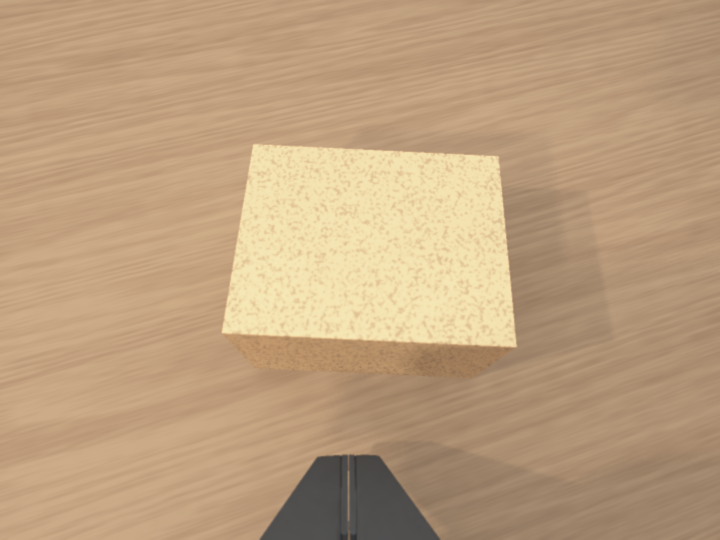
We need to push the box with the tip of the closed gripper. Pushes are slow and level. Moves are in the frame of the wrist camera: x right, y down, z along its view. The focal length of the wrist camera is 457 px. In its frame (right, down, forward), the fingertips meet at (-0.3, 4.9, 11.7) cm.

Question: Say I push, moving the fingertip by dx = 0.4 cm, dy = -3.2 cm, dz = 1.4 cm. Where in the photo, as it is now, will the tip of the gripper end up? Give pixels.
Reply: (363, 328)

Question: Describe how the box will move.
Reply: It slides along with almost no turn.

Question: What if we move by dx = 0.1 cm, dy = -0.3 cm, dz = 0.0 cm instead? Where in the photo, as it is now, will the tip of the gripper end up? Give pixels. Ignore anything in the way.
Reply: (351, 446)

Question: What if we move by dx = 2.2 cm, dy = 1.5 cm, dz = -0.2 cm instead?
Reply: (437, 526)
